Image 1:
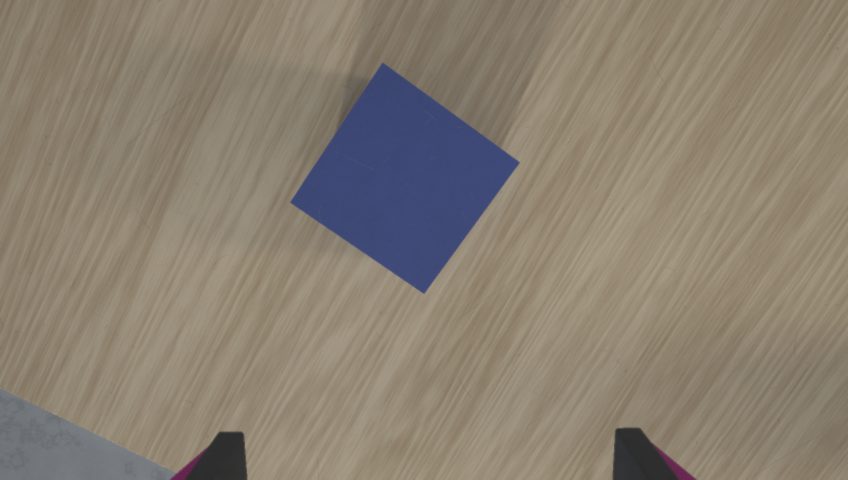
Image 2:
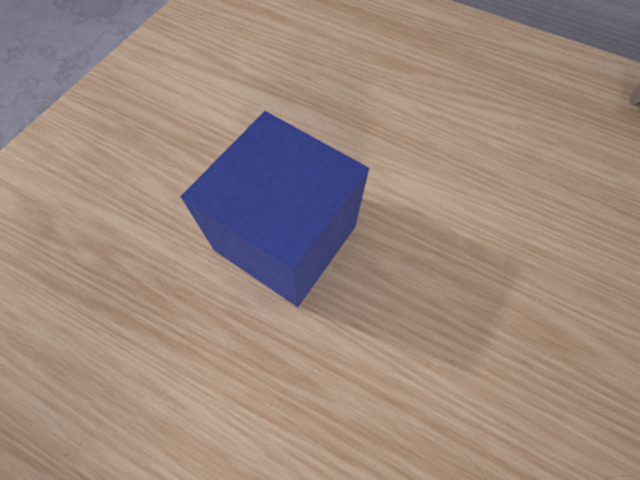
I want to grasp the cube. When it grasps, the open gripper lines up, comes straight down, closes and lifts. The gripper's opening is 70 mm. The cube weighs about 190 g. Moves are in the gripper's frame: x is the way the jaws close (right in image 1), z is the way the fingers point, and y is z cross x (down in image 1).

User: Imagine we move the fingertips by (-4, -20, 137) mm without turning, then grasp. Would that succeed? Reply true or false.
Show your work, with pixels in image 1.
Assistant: Open fingertips: (339, 237) and (498, 235)
Their height above the table: 19 mm
Way in: clear.
The fingers overlap it by 40 mm from their tips.
They meet a corner or a slope.
That's too steep for friction to hold.
Answer: false

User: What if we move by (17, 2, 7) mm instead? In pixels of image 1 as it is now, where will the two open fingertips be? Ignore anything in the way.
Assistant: (341, 446) and (683, 443)

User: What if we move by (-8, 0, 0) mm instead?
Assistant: (206, 459) and (572, 455)

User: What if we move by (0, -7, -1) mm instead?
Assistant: (243, 426) and (615, 422)

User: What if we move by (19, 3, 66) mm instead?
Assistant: (377, 345) and (598, 343)

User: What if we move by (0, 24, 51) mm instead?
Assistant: (310, 434) and (548, 431)

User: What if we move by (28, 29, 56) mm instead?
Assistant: (407, 436) and (636, 434)

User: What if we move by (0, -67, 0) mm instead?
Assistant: (219, 98) and (632, 93)
